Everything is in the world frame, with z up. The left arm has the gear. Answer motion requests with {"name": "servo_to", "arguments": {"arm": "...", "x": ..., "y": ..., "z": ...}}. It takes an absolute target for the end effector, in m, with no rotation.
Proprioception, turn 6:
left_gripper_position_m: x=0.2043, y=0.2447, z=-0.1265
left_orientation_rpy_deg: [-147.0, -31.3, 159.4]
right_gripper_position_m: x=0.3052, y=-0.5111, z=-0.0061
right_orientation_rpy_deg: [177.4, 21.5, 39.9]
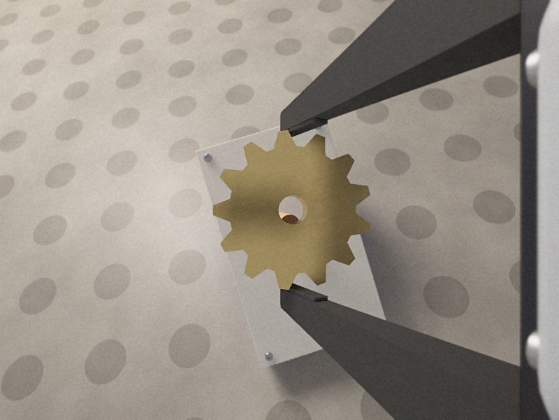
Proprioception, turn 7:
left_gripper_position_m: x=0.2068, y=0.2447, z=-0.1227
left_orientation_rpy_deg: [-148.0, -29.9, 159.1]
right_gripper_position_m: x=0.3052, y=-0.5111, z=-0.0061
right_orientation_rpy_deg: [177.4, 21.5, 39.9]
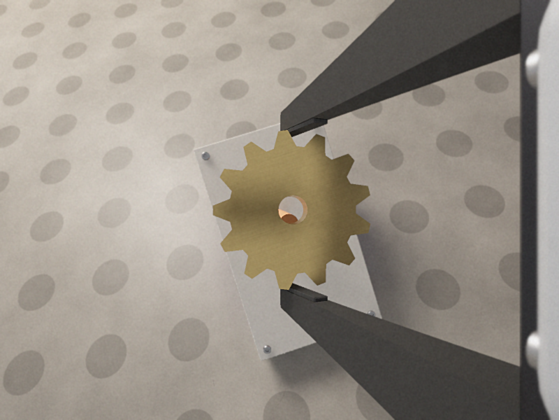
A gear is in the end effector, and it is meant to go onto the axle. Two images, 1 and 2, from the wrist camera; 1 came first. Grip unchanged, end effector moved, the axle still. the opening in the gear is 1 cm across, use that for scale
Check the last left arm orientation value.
[-148.0, -29.9, 159.1]
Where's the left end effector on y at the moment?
0.2447
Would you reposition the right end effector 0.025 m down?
{"name": "servo_to", "arguments": {"arm": "right", "x": 0.3052, "y": -0.5111, "z": -0.0311}}
